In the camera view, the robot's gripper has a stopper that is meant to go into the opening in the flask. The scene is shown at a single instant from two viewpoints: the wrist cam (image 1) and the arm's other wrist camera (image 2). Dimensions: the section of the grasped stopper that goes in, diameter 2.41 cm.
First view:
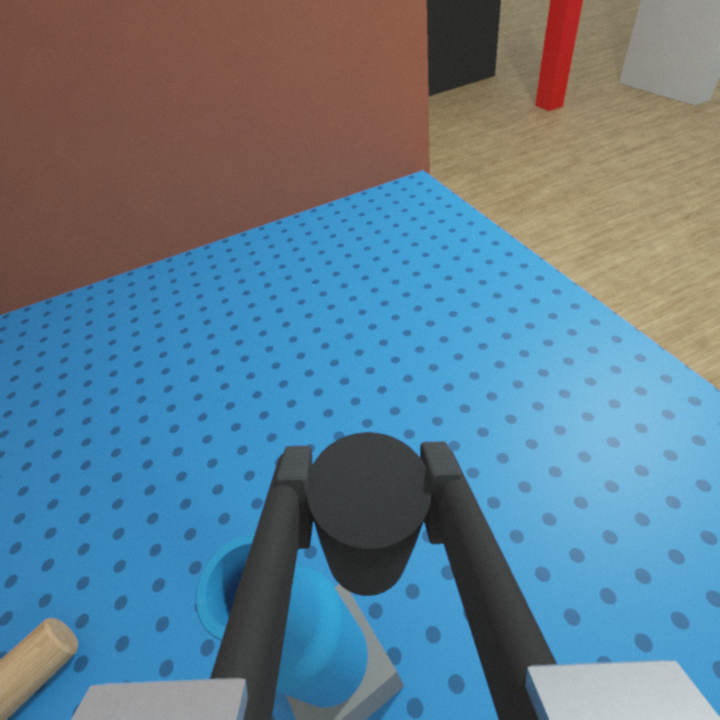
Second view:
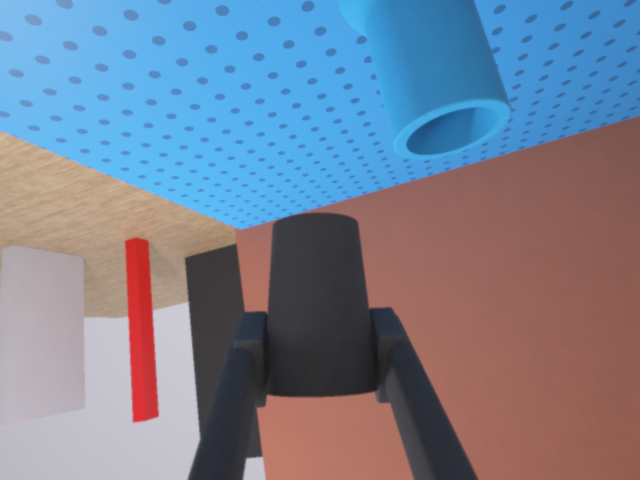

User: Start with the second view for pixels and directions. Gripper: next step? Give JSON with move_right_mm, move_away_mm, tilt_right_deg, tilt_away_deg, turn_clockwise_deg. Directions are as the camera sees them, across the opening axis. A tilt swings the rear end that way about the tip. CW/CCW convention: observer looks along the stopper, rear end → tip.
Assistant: {"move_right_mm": 39.6, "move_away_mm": 11.4, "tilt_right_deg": 8, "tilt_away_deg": 2, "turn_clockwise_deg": 0}
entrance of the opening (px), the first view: (244, 583)
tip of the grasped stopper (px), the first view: (366, 552)
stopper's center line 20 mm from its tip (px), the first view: (367, 522)
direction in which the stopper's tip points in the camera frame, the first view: [0.00, 0.68, 0.74]
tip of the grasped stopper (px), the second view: (315, 226)
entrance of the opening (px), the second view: (451, 133)
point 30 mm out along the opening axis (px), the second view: (481, 237)
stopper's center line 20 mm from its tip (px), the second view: (318, 305)
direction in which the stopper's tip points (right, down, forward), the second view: [-0.03, -0.96, 0.27]
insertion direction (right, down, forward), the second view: [-0.17, -0.95, 0.27]
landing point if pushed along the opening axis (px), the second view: (302, 154)
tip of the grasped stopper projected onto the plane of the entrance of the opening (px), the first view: (375, 574)

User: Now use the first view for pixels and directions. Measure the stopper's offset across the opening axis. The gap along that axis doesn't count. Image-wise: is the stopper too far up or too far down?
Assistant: Too far up
